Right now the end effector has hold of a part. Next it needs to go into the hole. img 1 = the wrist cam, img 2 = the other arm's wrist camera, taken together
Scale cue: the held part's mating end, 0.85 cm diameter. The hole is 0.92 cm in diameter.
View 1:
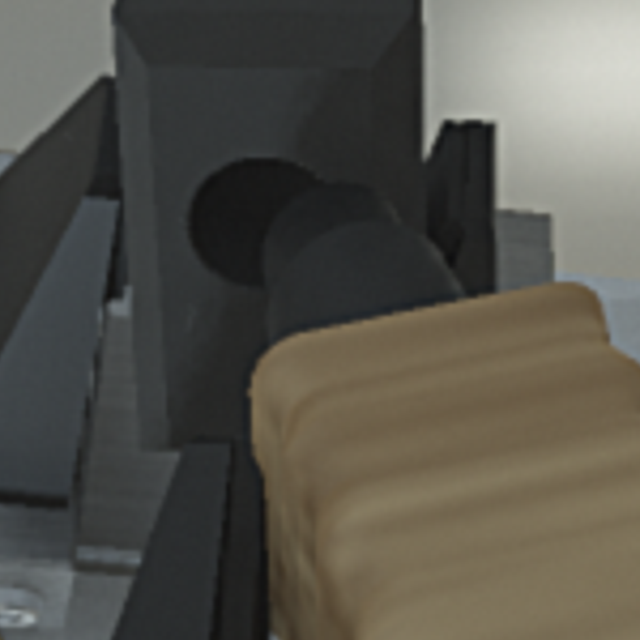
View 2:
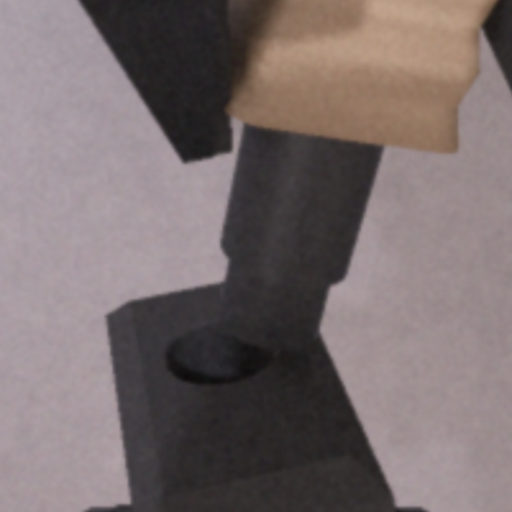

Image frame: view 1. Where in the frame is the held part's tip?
[330, 243]
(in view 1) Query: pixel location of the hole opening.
[265, 226]
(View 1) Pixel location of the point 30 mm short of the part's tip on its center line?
[503, 609]
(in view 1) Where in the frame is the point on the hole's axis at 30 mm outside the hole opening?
[192, 611]
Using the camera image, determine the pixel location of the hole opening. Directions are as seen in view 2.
[221, 349]
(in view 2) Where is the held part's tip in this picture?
[266, 324]
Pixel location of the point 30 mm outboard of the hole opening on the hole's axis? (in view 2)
[171, 3]
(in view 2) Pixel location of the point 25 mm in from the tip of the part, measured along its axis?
[337, 36]
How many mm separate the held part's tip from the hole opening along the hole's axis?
1.5 mm
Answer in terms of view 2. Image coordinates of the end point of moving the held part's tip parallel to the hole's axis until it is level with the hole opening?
[268, 340]
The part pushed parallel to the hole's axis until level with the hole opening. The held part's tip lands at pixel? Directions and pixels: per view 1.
[332, 228]
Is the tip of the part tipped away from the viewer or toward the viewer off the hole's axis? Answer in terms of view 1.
Away
